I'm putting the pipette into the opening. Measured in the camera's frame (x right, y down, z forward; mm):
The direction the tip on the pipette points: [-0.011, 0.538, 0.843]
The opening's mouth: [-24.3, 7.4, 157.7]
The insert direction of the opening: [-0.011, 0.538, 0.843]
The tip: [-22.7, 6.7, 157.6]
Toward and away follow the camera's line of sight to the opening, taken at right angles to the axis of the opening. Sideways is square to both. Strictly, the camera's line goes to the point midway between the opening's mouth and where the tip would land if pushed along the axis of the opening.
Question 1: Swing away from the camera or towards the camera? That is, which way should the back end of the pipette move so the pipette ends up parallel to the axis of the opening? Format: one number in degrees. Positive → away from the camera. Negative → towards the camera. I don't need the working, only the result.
0
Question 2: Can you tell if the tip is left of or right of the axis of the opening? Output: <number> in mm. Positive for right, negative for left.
2
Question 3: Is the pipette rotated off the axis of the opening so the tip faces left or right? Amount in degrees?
0°
